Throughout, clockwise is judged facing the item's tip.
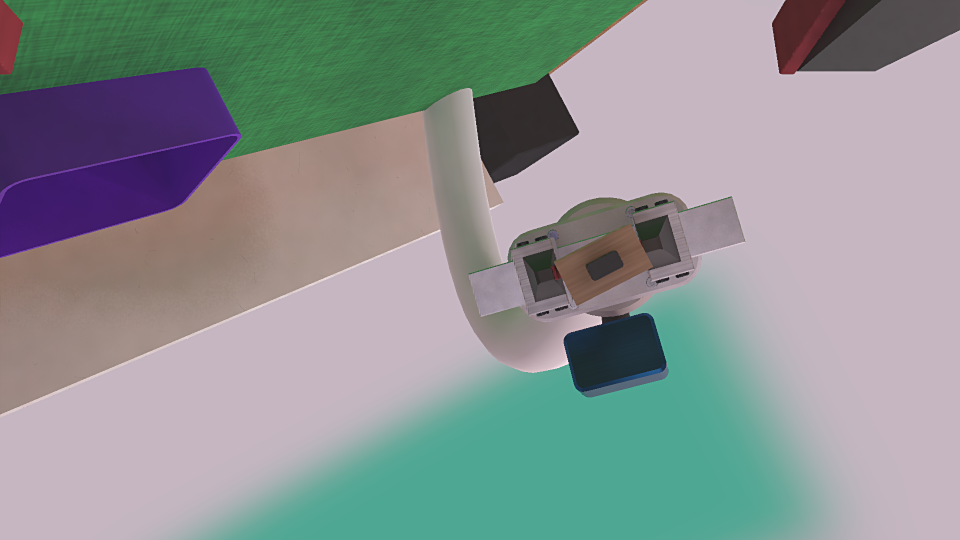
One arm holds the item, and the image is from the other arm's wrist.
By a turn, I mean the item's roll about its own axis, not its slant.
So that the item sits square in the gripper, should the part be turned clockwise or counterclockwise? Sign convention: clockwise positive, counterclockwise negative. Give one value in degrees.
11
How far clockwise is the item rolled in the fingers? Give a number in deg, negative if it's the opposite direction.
-11
